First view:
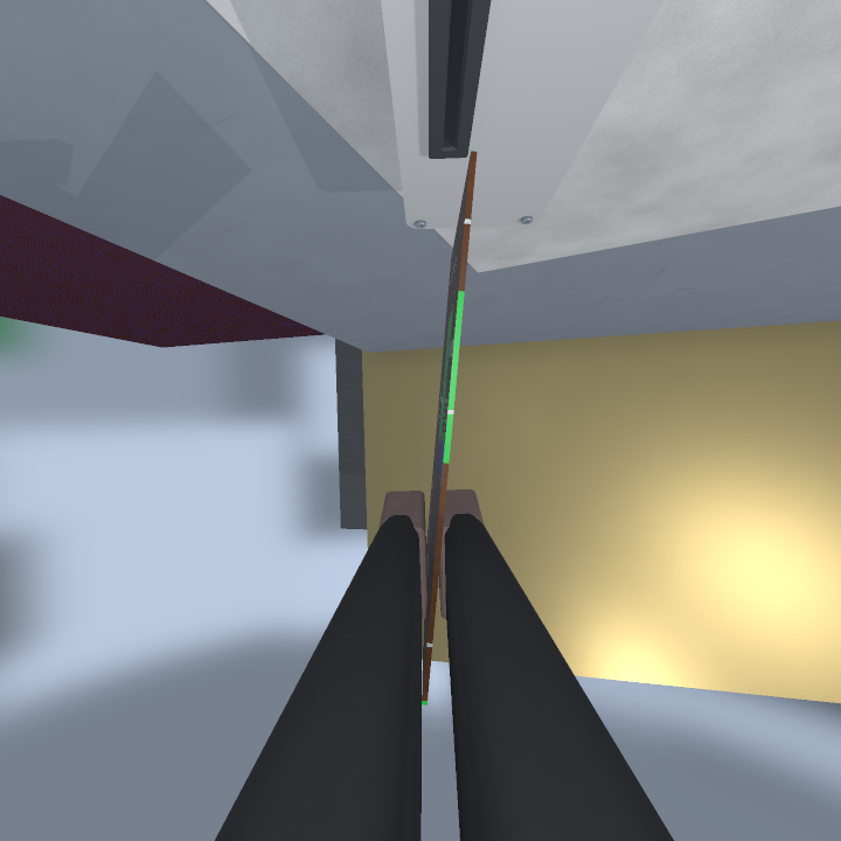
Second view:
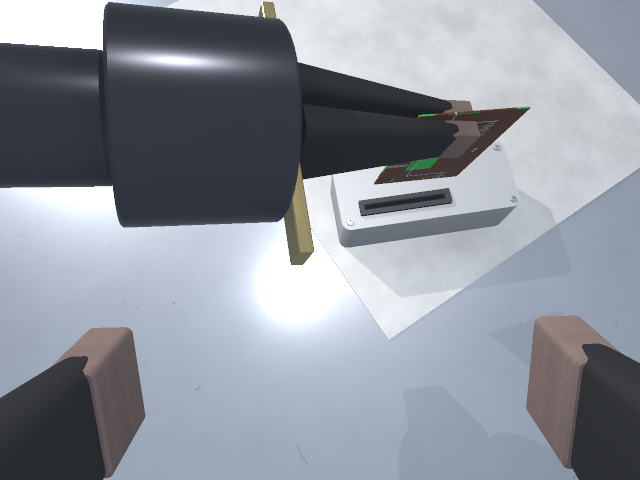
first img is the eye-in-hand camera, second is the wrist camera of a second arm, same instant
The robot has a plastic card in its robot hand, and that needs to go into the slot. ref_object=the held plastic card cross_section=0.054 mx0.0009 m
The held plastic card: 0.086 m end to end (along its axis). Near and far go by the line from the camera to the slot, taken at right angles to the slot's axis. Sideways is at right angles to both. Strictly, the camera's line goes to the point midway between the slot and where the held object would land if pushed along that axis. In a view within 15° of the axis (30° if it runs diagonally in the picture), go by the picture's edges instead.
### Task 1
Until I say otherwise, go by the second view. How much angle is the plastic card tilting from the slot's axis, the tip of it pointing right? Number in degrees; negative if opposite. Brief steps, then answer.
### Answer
Tip at x=415, y=179
50 mm back along its center line: x=446, y=145
If it were straight, that would be at x=434, y=136
The difference has a component of 14.1 px right
At about 1.93 px/mm, that's 14.1 / 1.93 = 7.3 mm
Its tail end leans asin(7.3 / 50) = 8° that way, so its tip points left
Final answer: -8
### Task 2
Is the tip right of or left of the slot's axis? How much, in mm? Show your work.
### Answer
Tip at x=415, y=179, slot at x=405, y=201
Gap along the axis ≈ 32.5 mm
Pushed straight in, it lands at x=406, y=201
Its miss has a component of 0.6 px right
Scale that way ≈ 1.47 px/mm
Offset = 0.6 / 1.47 = 0.4 mm
Final answer: right, 0.4 mm
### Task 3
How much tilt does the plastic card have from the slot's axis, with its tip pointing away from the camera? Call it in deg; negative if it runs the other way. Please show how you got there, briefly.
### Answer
Tip at x=415, y=179
50 mm back along its center line: x=446, y=145
If it were straight, that would be at x=434, y=136
The difference has a component of 3.0 px towards the camera
At about 1.64 px/mm, that's 3.0 / 1.64 = 1.8 mm
Its tail end leans asin(1.8 / 50) = 2° that way, so its tip points away from the camera
Final answer: 2
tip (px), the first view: x=460, y=220
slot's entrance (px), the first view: x=455, y=60
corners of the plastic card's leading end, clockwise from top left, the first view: x=469, y=155, x=476, y=155, x=454, y=256, x=451, y=256
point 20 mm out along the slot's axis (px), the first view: x=458, y=158
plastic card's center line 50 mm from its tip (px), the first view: x=439, y=458
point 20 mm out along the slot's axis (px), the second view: x=411, y=188
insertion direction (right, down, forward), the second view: [-0.01, 0.33, 0.94]
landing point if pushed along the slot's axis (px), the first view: x=455, y=62
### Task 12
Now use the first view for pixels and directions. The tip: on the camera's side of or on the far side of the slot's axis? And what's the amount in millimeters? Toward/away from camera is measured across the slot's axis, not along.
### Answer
far side, 0.5 mm
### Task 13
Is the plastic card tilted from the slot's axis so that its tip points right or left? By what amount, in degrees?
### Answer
right, 7°
